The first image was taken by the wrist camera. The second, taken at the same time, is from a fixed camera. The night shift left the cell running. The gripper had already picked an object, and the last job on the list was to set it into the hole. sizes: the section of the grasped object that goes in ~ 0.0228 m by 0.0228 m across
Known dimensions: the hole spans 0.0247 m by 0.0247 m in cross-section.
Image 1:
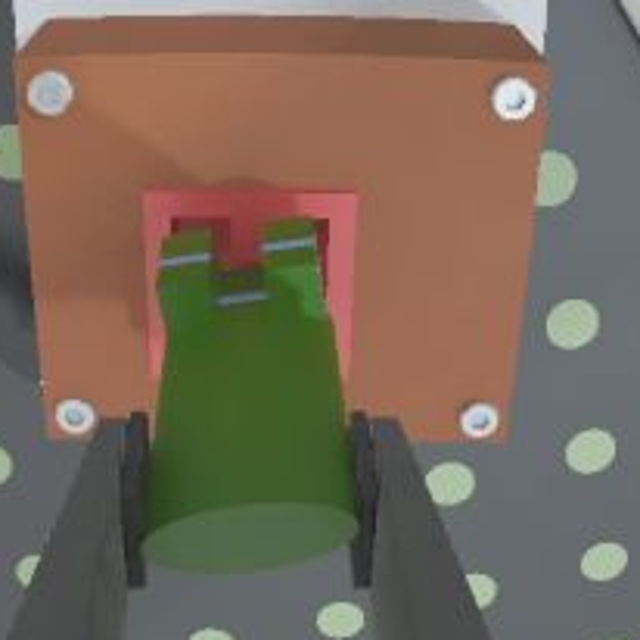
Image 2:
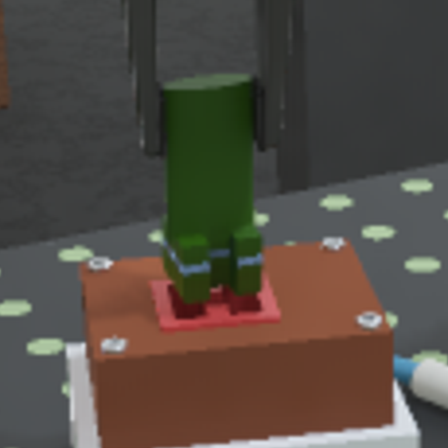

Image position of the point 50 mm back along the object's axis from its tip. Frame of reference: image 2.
[208, 116]
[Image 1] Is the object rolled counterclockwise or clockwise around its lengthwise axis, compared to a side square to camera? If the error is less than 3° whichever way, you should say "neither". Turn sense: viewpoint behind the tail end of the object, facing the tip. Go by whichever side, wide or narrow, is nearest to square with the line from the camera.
Counterclockwise
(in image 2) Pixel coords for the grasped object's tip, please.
[212, 282]
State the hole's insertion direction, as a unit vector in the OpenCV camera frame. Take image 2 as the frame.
[0.03, 0.95, 0.31]
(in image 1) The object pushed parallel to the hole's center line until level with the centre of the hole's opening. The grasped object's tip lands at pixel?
[249, 276]
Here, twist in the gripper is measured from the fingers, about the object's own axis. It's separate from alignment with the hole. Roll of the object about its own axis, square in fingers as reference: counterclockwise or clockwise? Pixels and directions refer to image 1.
Counterclockwise
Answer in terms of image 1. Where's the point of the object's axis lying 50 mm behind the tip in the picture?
[248, 485]
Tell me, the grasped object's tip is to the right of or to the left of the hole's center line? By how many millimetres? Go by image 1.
0 mm
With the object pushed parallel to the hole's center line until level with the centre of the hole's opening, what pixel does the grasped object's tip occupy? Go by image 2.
[213, 295]
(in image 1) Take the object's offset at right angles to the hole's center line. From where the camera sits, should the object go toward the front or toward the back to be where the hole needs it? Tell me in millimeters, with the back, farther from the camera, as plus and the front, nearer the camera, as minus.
+2 mm
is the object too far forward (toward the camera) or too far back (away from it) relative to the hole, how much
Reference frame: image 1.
too far forward, 2 mm
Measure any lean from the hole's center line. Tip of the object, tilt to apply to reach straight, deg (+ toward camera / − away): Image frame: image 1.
-2°
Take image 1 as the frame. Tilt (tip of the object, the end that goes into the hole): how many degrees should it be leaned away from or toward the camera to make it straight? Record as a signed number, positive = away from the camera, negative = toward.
2°
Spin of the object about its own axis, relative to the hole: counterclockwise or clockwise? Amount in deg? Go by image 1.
Counterclockwise, 9°
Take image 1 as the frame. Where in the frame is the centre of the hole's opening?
[249, 289]
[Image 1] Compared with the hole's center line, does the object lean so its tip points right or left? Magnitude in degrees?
Left, 1°
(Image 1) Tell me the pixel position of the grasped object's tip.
[248, 287]
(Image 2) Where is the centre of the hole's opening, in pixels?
[214, 298]
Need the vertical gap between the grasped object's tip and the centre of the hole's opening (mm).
4 mm
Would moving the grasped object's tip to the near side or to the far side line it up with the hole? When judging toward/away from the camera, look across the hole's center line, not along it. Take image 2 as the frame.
Near side
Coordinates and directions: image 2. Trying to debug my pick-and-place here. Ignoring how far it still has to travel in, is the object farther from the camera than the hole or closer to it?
Farther
